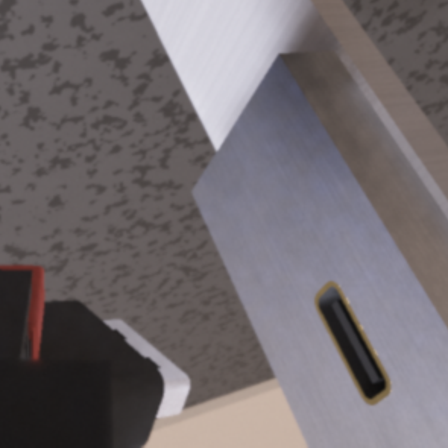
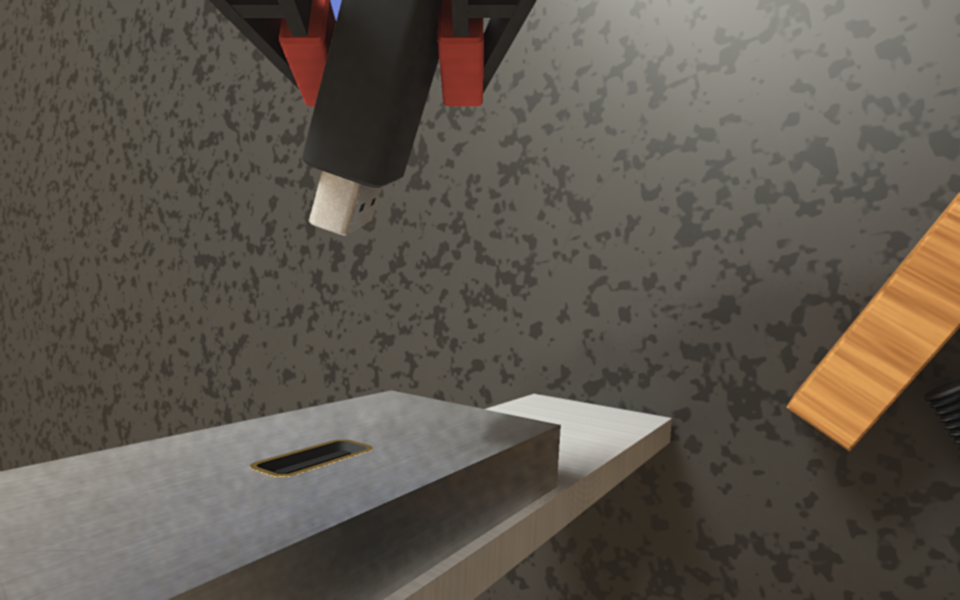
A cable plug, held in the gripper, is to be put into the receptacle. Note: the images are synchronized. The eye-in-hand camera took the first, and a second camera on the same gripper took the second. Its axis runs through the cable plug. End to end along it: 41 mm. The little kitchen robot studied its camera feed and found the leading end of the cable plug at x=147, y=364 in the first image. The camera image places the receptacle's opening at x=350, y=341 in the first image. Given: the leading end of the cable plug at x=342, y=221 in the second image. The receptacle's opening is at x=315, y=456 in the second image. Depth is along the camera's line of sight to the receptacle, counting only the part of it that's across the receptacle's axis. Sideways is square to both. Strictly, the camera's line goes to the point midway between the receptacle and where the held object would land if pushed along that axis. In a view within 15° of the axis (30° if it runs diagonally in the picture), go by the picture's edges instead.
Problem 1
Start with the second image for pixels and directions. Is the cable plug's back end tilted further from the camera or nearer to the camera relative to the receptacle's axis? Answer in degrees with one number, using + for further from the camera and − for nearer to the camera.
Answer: -17
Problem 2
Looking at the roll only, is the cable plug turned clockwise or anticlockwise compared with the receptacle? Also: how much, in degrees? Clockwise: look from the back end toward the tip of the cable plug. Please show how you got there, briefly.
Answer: Across its tip, its midline runs from x=324, y=215 to x=361, y=227
Matched to the receptacle, that would run from x=330, y=214 to x=355, y=228
So it's rolled about 32° anticlockwise
So: anticlockwise, 32°
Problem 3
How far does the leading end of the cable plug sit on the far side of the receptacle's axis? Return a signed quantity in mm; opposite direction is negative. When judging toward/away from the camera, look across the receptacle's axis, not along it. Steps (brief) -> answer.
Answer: The second image: tip at x=342, y=221, receptacle at x=315, y=456
The first image: tip at x=147, y=364, receptacle at x=350, y=341
Let g be the gap along the axis, d the offset away from the second image's camera, and s the offset to the right in the second image
s ≈ 2.6 mm
In the second image it looks 37.2 mm out along the axis: 0.95 g + 0.3 d = 37.2
In the first image it looks -3.5 mm across the axis (down is positive): -0.46 d - 0.89 s = -3.5
Solving: g = 38.3 mm, d = 2.6 mm
So: +2.6
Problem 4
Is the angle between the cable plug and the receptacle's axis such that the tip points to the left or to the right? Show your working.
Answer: Tip at x=342, y=221
30 mm back along its center line: x=395, y=33
If it were straight, that would be at x=351, y=35
The difference has a component of 41.3 px to the right
At about 6.57 px/mm, that's 41.3 / 6.57 = 6.3 mm
Its back end leans asin(6.3 / 30) = 12° that way, so its tip points to the left
So: left
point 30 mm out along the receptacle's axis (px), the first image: x=201, y=376
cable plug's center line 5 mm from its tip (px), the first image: x=124, y=367
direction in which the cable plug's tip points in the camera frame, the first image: [0.76, 0.15, 0.64]
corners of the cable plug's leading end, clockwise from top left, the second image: x=306, y=223, x=339, y=208, x=373, y=220, x=346, y=237
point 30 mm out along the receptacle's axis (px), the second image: x=323, y=270
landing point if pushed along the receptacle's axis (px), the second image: x=331, y=451
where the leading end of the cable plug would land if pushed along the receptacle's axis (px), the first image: x=340, y=321
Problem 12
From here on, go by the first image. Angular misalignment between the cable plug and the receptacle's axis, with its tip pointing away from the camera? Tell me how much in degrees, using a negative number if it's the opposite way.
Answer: +21
